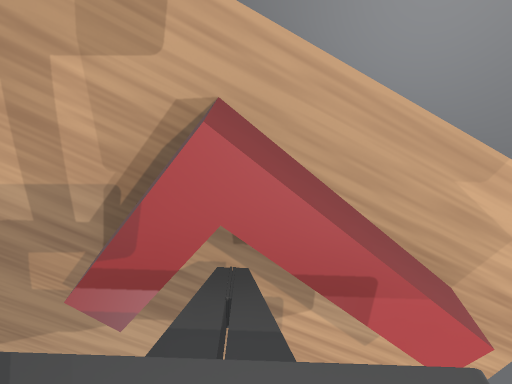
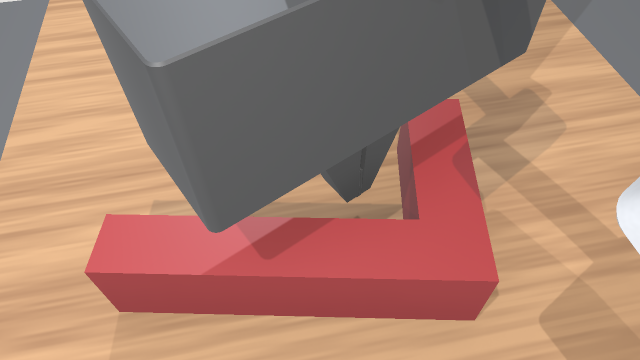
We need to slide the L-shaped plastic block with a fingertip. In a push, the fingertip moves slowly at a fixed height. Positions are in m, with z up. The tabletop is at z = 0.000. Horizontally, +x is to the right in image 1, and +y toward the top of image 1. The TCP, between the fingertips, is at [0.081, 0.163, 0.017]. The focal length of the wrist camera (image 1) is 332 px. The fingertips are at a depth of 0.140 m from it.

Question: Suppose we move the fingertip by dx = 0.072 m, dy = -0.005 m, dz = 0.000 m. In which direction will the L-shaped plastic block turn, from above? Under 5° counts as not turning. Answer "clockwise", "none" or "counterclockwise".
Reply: counterclockwise

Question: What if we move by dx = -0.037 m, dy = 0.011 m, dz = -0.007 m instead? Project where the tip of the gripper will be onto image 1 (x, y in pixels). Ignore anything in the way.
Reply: [147, 248]

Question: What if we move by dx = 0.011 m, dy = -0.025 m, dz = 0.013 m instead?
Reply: [258, 349]
